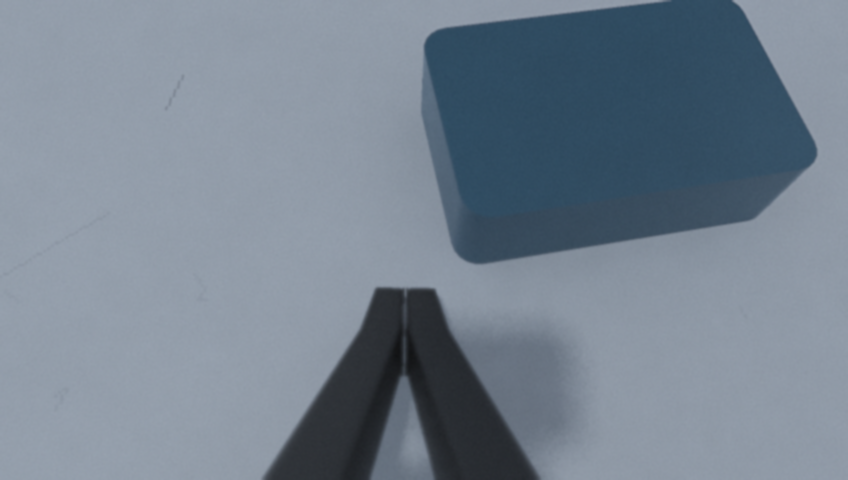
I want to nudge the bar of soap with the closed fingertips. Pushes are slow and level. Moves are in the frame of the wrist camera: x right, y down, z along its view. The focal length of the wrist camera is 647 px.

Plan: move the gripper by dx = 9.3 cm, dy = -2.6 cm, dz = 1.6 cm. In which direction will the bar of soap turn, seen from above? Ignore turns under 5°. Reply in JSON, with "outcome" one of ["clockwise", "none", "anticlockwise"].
{"outcome": "none"}
